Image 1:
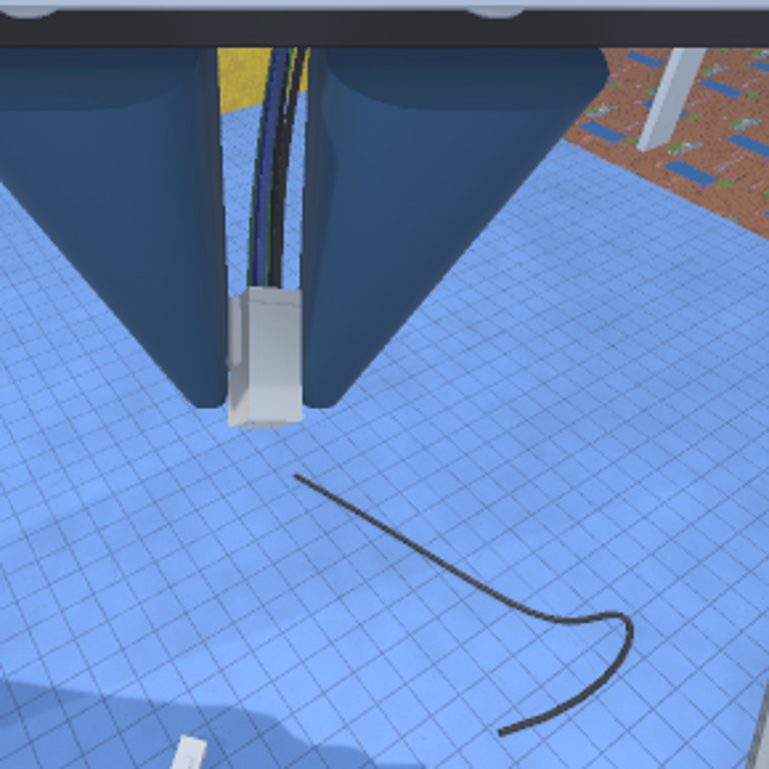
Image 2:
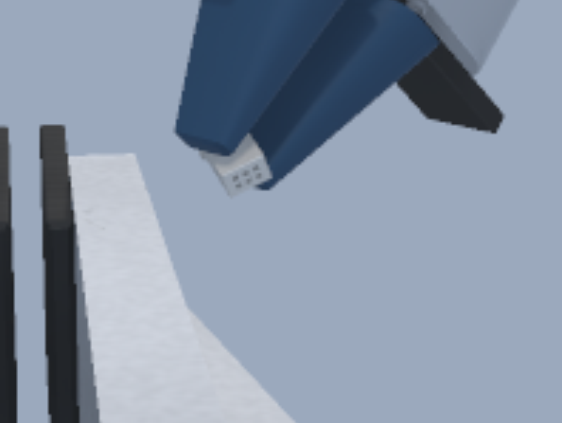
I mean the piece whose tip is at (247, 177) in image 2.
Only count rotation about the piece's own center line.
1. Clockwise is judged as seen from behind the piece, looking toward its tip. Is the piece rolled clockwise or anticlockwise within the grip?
anticlockwise
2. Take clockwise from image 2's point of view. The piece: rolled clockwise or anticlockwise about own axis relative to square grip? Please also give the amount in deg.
clockwise, 18°
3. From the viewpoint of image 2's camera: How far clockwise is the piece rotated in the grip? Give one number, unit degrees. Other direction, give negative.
18
